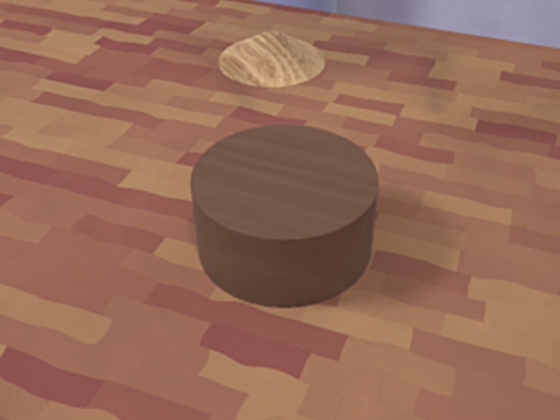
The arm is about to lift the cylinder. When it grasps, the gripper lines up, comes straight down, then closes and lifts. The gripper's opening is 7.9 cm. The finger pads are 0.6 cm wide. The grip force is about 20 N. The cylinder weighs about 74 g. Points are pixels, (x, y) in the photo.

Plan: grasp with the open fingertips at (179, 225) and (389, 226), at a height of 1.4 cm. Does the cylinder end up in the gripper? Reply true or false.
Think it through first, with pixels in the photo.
Way in: clear.
The fingers overlap it by 1.9 cm from their tips.
Width at the pads: 6.7 cm
Once gripped, the pads press on it about 5° from head-on.
Weight: about 74 g
Center of mass: (284, 210), 0.6 cm horizontally from the middle of where it's gripped
The pads can hold that.
Answer: true
